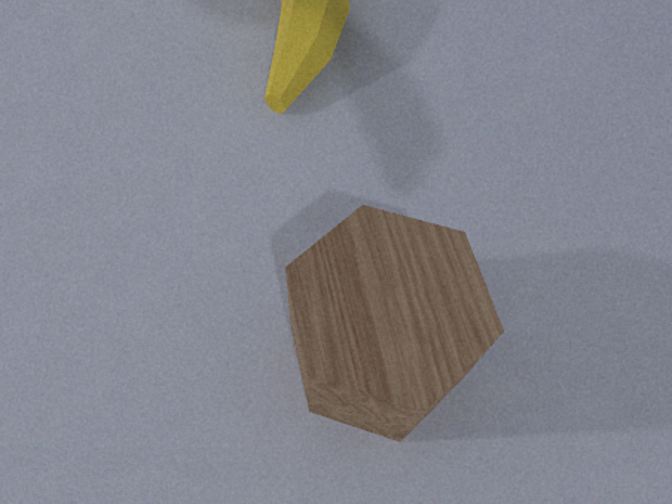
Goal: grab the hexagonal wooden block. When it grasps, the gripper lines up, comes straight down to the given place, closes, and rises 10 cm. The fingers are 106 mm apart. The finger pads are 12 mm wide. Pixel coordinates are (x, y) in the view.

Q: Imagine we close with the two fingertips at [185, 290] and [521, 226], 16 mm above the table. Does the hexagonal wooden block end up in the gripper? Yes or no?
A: No
